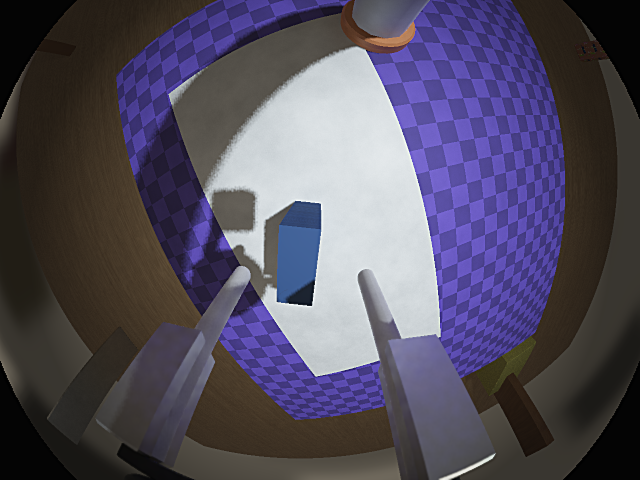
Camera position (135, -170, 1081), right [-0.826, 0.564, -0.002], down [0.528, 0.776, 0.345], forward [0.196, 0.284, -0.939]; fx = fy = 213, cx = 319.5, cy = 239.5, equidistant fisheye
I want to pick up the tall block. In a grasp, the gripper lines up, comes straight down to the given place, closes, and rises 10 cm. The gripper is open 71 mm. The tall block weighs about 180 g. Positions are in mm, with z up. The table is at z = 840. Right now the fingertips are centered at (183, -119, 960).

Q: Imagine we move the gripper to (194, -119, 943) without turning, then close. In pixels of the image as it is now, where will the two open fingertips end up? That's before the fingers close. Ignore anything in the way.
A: (247, 269) and (340, 272)

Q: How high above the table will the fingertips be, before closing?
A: 103 mm

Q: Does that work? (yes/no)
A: no
